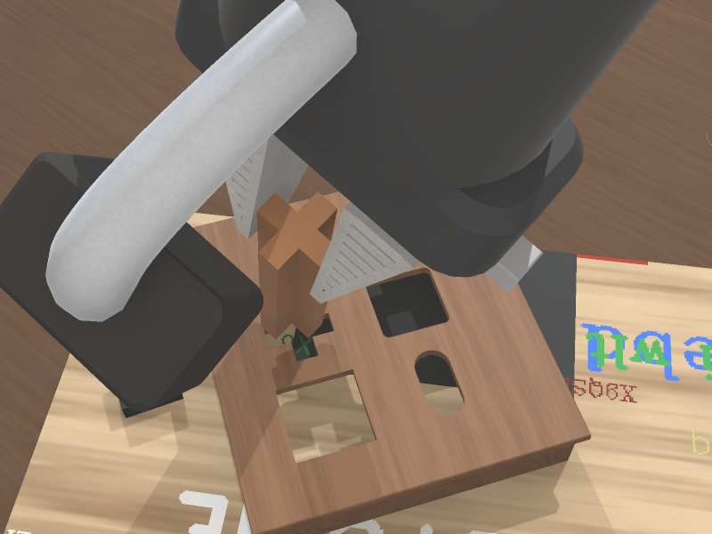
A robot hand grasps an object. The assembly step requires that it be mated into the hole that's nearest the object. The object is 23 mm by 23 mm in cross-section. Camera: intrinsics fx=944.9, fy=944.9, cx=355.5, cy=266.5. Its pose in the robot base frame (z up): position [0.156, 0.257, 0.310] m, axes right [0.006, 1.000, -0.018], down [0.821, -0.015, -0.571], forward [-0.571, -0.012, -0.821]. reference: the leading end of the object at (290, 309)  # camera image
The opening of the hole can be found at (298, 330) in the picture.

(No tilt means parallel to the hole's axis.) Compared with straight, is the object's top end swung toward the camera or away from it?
The top end is swung toward the camera.
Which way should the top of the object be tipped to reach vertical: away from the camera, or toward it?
away
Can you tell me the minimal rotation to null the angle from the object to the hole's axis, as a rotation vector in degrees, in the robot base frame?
[6, -18, 0]
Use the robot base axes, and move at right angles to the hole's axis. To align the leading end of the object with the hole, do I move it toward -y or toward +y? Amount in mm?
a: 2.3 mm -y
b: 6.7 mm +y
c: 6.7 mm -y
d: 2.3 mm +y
d
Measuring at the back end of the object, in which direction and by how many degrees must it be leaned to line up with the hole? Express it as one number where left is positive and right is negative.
+3°
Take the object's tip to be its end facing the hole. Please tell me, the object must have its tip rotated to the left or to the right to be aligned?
To the right.
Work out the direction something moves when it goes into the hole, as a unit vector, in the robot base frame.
[0.00, 0.00, -1.00]
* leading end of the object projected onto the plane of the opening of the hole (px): (292, 322)
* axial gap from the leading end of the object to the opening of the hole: 8.6 mm
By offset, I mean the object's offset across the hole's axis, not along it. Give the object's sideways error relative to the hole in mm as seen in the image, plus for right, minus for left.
-1.8 mm
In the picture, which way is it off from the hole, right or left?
left
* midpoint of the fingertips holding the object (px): (297, 249)
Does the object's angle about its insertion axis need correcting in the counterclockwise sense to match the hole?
No.
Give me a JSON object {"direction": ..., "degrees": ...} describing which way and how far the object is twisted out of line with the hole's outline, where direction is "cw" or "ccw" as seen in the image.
{"direction": "ccw", "degrees": 32}
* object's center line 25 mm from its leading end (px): (292, 290)
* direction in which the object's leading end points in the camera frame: [-0.09, 0.28, 0.96]
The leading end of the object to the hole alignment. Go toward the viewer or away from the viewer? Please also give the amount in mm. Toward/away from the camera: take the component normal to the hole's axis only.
3.8 mm toward
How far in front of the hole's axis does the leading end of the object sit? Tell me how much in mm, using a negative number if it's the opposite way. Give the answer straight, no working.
-3.8
